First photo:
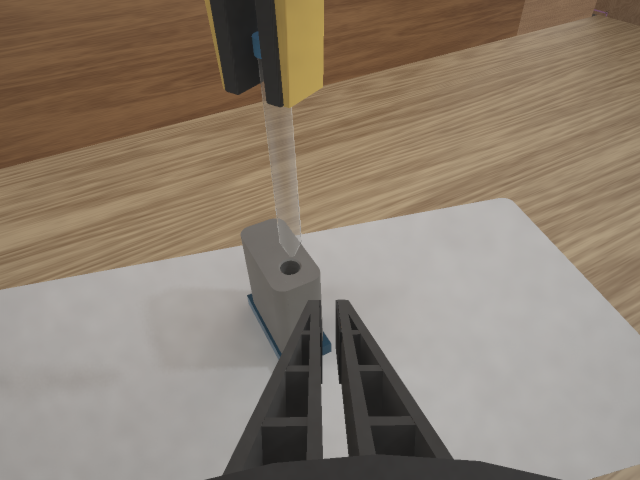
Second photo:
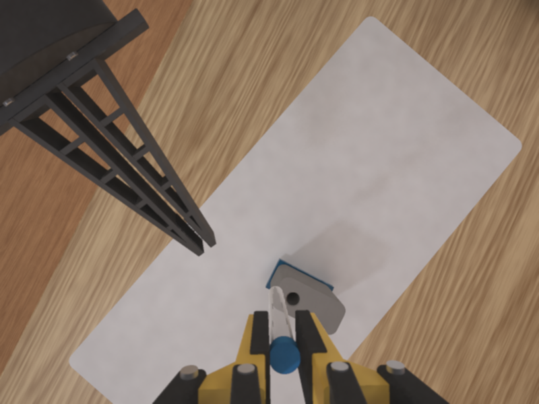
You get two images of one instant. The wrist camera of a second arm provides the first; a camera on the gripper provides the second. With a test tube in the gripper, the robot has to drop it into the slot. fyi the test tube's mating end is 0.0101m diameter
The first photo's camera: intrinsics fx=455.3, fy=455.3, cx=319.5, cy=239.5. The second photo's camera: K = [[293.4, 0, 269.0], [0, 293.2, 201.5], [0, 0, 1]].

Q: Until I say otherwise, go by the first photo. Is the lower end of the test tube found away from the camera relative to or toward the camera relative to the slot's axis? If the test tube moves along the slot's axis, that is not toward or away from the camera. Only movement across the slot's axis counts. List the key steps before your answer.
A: The first photo: tip at (292, 255), slot at (289, 266)
The second photo: tip at (275, 289), slot at (293, 299)
Let g be the gap along the axis, d the offset away from the first photo's camera, and s the offset to the right in the first photo
s ≈ 1.6 mm
In the first photo it looks 5.1 mm out along the axis: 0.71 g + 0.7 d = 5.1
In the second photo it looks -9.9 mm out along the axis: 0.29 g + 0.87 d + 0.38 s = -9.9
Solving: g = 28.4 mm, d = -21.6 mm
Final answer: toward
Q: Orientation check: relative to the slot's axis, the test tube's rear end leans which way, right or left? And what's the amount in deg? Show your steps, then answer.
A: Tip at (292, 255)
50 mm back along its center line: (282, 162)
If it were straight, that would be at (282, 162)
The difference has a component of 0.3 px right
At about 2.57 px/mm, that's 0.3 / 2.57 = 0.1 mm
Its rear end leans asin(0.1 / 50) = 0° that way
Final answer: 0 degrees
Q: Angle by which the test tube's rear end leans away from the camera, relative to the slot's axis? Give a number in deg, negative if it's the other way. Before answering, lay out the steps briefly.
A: Tip at (292, 255)
50 mm back along its center line: (282, 162)
If it were straight, that would be at (282, 162)
The difference has a component of 0.2 px away from the camera
At about 1.37 px/mm, that's 0.2 / 1.37 = 0.1 mm
Its rear end leans asin(0.1 / 50) = 0° that way
Final answer: 0
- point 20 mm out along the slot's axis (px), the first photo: (286, 238)
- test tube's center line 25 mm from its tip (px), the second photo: (276, 300)
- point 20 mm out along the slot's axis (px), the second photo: (295, 307)
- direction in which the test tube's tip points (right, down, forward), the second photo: [-0.02, 0.03, 1.00]
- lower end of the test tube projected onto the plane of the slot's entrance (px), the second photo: (273, 280)
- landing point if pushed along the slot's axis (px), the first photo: (296, 296)
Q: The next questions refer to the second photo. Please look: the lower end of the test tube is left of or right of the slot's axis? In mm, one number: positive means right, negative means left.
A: -11.7
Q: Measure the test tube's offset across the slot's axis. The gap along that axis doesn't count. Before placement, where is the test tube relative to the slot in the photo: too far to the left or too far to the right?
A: It's too far to the left.
